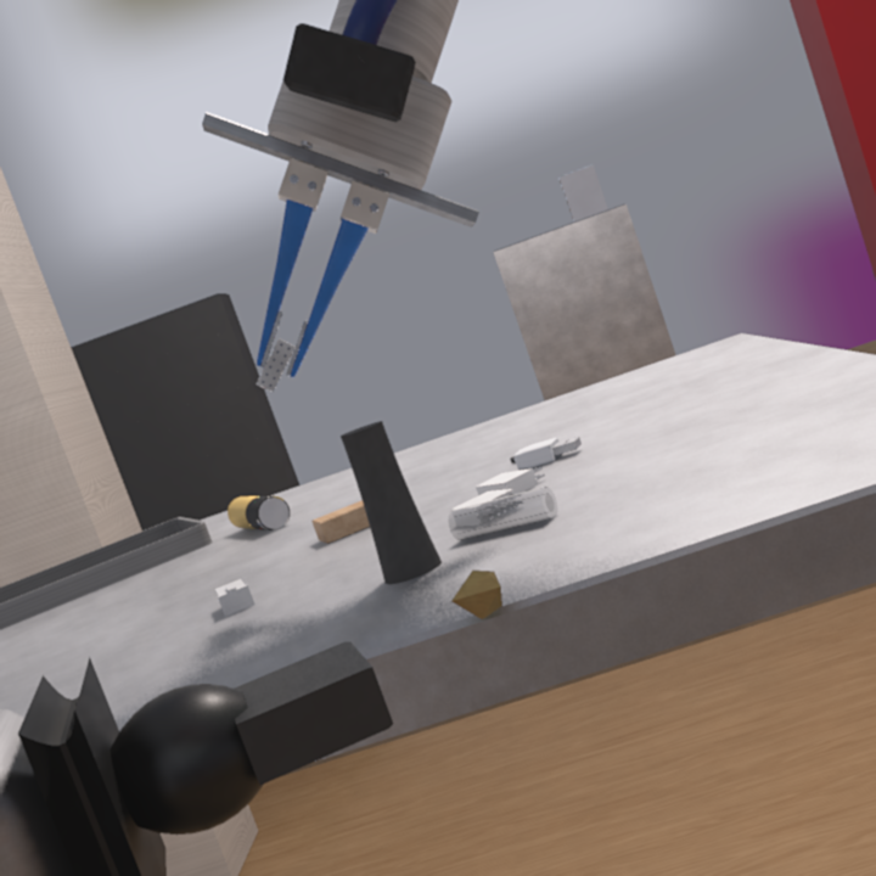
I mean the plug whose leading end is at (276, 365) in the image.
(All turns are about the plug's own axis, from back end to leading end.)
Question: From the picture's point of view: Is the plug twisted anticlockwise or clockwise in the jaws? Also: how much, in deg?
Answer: 8° clockwise
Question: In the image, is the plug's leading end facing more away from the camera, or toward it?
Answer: Toward
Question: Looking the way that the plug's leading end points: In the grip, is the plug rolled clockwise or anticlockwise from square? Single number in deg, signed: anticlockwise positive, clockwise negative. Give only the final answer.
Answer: +8
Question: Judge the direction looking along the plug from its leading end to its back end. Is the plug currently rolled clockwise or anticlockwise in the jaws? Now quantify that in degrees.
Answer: 8° clockwise
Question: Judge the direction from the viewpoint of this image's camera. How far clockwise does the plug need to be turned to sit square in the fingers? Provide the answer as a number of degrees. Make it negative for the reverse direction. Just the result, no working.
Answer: -8
